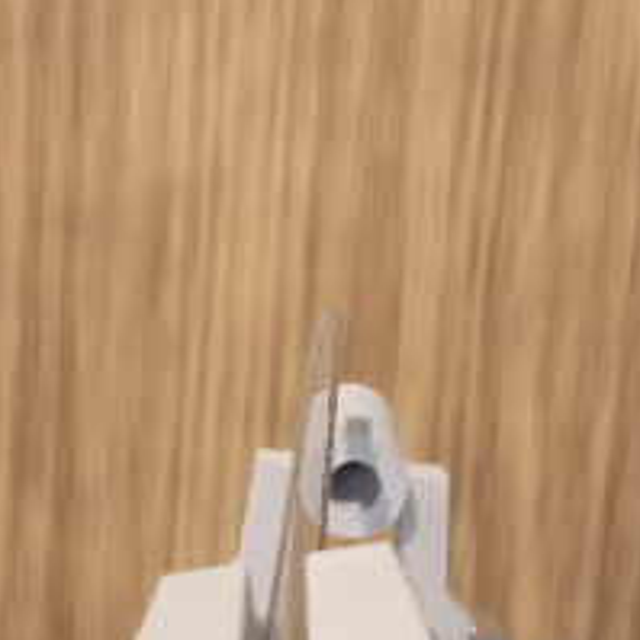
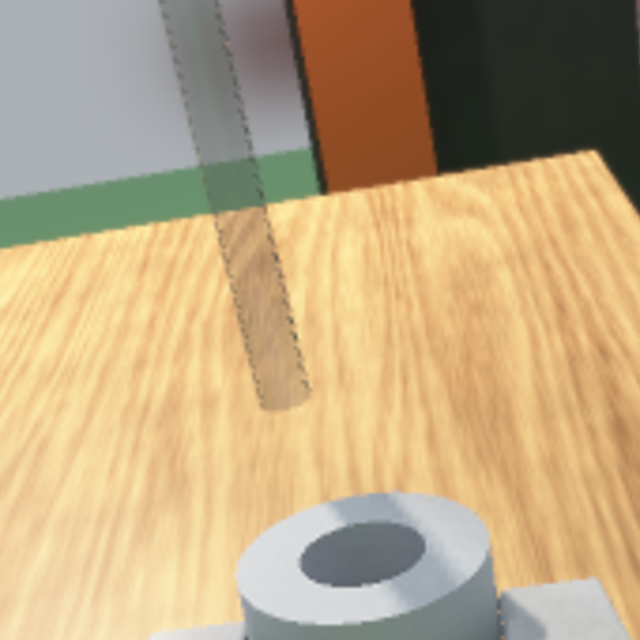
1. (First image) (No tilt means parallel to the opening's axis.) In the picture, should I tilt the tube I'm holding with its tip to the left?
Yes
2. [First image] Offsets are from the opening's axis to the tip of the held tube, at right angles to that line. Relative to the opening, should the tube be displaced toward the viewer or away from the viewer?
Away from the viewer
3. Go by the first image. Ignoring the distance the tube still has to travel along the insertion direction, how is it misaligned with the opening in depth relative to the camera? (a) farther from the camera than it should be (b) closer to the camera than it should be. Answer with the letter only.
b
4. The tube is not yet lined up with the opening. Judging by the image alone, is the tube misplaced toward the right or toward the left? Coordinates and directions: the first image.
Toward the left
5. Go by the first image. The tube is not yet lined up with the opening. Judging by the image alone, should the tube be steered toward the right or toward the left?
Toward the right
